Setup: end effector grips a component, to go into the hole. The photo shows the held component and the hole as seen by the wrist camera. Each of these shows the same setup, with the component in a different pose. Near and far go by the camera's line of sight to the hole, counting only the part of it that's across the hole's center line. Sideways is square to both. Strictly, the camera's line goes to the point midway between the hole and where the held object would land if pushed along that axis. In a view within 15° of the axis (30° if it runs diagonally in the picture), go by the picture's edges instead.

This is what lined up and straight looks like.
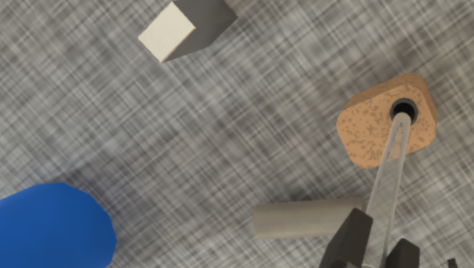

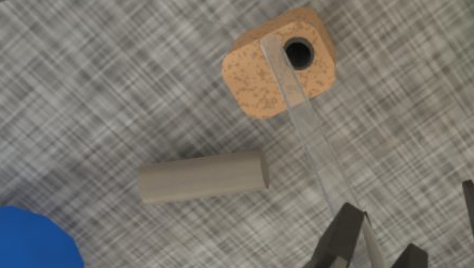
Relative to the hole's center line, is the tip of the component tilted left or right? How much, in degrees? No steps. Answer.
left, 14 degrees
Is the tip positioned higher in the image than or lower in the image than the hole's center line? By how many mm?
higher, 6 mm
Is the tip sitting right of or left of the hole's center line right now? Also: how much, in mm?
left, 12 mm
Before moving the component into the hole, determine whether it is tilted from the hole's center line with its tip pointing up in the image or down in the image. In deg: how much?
up, 9 degrees
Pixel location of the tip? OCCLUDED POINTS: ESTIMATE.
[270, 44]
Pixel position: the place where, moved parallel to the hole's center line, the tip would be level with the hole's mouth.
[271, 42]
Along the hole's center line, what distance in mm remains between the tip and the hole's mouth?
Can't tell exactly from nearly end-on: about 0 to 11 mm. A look from the side would settle it.

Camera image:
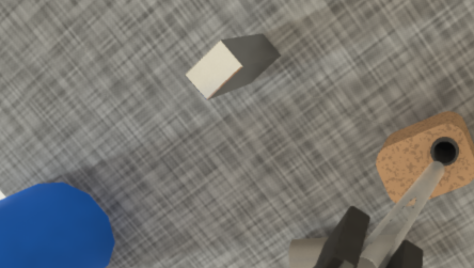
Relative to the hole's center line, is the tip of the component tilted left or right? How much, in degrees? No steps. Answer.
right, 4 degrees
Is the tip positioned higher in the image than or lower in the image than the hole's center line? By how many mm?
lower, 6 mm
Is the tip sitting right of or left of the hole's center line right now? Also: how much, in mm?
left, 4 mm
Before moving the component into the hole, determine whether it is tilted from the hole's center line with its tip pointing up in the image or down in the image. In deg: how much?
down, 6 degrees
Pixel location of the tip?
[436, 169]
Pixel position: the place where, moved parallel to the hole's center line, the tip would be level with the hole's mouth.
[437, 163]
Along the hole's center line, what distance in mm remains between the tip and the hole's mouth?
Can't tell exactly from nearly end-on: about 0 to 21 mm. A look from the side would settle it.

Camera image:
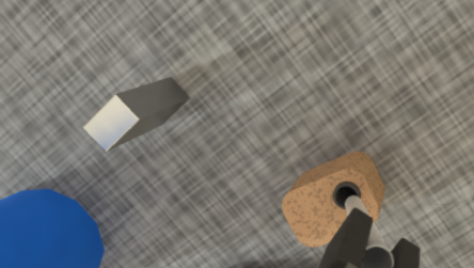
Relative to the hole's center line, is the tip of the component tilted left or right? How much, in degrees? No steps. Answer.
left, 3 degrees
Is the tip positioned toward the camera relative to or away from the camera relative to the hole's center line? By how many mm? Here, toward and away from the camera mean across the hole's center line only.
toward, 3 mm
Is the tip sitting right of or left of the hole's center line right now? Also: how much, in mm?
right, 5 mm
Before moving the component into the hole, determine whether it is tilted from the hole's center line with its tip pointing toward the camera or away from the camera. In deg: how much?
away, 17 degrees
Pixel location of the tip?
[353, 204]
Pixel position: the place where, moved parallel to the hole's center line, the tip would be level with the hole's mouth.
[356, 196]
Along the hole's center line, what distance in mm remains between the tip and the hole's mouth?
13 mm

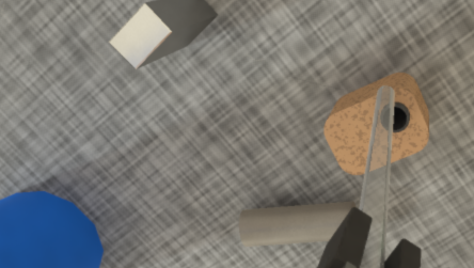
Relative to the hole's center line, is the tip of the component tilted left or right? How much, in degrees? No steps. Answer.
left, 2 degrees
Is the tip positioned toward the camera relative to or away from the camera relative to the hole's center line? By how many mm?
toward, 11 mm
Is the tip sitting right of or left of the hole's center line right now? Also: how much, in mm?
left, 7 mm
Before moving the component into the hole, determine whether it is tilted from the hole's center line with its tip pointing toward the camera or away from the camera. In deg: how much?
toward, 3 degrees
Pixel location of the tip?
[385, 94]
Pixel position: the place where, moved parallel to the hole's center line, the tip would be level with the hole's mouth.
[386, 94]
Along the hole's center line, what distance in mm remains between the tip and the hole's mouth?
0 mm

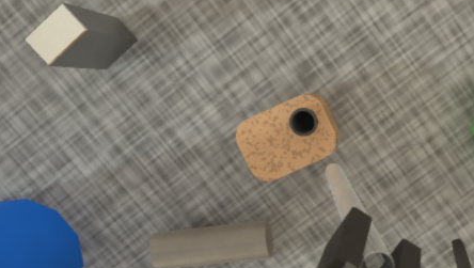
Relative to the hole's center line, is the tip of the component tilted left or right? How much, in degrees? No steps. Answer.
left, 7 degrees
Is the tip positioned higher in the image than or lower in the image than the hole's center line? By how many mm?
lower, 24 mm
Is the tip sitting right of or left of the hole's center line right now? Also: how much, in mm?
right, 16 mm
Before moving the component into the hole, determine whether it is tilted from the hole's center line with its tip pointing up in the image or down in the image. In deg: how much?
0 degrees
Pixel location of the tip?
[333, 171]
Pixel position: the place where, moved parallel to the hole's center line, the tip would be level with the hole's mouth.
[335, 167]
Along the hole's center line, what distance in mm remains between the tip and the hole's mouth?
Can't tell exactly from nearly end-on: about 0 to 26 mm. A look from the side would settle it.
